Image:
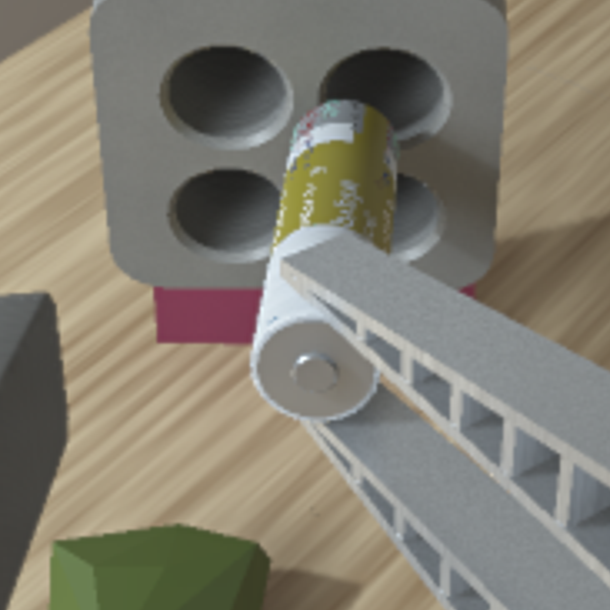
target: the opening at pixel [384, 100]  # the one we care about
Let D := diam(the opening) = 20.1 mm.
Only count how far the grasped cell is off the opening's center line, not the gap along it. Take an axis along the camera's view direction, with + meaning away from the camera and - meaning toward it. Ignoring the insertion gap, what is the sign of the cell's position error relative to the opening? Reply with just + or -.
+
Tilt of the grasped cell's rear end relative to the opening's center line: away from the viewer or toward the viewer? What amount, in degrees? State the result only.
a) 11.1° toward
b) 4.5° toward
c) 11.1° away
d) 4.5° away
a
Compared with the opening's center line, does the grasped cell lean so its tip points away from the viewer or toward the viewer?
Away
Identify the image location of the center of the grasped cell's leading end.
[345, 147]
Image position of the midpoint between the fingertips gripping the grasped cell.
[312, 314]
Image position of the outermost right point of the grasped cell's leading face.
[399, 149]
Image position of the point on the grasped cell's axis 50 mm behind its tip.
[323, 310]
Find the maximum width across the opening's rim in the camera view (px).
118 px
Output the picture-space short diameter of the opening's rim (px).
92 px
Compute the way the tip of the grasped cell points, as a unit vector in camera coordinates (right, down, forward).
[0.02, -0.44, 0.90]
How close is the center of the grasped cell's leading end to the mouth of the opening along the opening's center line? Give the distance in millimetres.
3.4 mm
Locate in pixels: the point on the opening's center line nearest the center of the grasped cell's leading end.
[384, 113]
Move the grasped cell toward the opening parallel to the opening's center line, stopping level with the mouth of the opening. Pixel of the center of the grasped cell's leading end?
[346, 134]
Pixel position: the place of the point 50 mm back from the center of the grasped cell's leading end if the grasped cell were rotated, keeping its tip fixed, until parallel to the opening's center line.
[337, 361]
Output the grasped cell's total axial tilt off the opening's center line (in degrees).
11.3°
